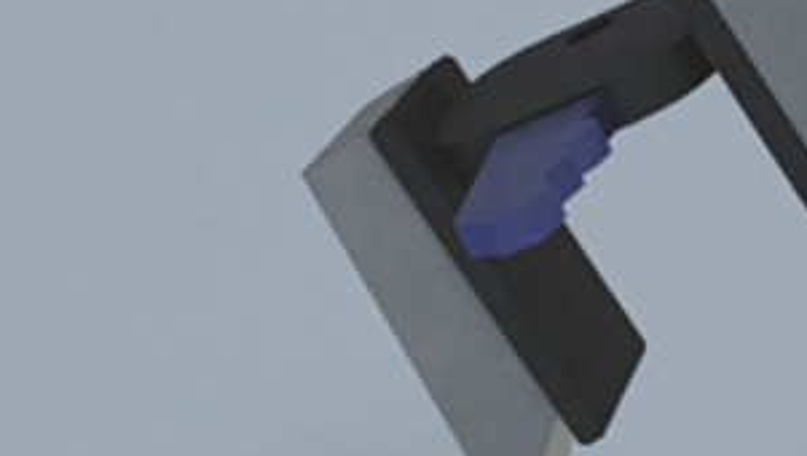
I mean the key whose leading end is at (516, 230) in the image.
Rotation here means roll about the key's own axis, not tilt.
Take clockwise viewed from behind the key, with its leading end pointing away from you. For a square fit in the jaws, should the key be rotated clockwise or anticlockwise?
clockwise
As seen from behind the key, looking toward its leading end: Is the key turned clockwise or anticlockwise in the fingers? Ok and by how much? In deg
8° anticlockwise
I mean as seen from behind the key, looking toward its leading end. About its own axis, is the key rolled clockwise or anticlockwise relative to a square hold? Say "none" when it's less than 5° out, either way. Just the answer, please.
anticlockwise
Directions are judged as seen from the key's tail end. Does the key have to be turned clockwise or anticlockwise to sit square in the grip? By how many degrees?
8° clockwise
